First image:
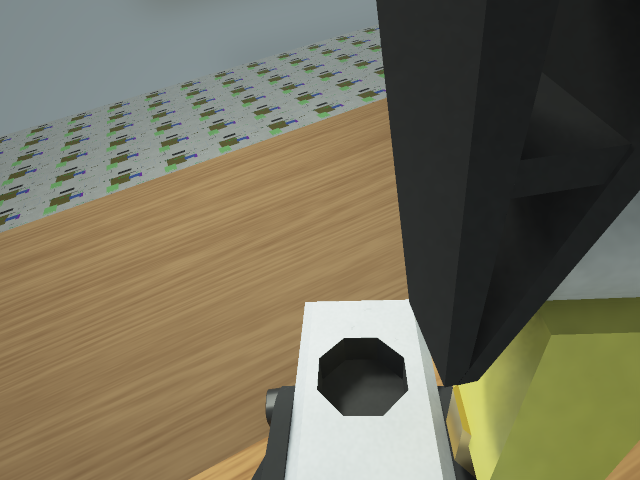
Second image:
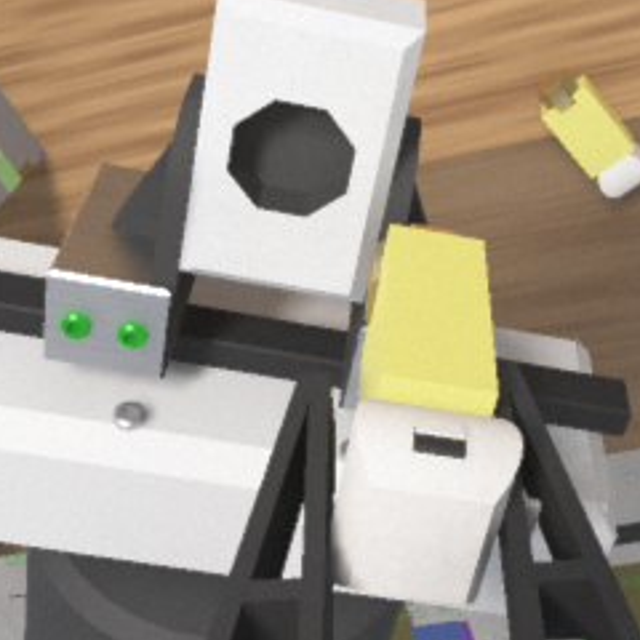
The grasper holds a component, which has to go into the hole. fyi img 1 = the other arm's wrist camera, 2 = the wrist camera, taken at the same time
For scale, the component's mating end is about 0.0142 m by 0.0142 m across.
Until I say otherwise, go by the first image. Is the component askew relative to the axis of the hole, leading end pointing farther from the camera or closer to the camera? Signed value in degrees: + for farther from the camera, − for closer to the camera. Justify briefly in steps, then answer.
If it were straight, the component would be seen about 29° from end-on
It's seen about 29° from end-on
Its tail end leans 29 - 29 = 0°
Answer: 0
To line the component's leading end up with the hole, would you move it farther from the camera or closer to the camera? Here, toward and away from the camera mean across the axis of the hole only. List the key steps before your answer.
The first image: leading end at (496, 442), hole at (361, 373)
The second image: leading end at (421, 268), hole at (291, 159)
Let g be the gap along the axis, d the offset away from the first image's camera, and s the offset to the right in the first image
s ≈ 23.0 mm
In the first image it looks -10.4 mm out along the axis: 0.55 g + 0.8 d - 0.23 s = -10.4
In the second image it looks 10.5 mm out along the axis: 0.44 g - 0.88 d + 0.19 s = 10.5
Solving: g = 0.5 mm, d = -6.7 mm
Answer: Farther
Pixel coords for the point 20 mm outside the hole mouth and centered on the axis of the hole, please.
(358, 298)
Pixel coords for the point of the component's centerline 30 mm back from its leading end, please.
(547, 312)
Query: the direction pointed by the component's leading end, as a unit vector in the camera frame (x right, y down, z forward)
[0.10, 0.78, 0.61]
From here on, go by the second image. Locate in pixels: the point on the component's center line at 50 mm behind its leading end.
(420, 529)
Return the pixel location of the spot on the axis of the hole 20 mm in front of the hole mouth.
(273, 232)
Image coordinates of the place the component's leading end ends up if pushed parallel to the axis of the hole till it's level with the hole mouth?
(421, 267)
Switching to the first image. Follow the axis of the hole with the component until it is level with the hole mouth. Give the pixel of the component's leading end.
(496, 443)
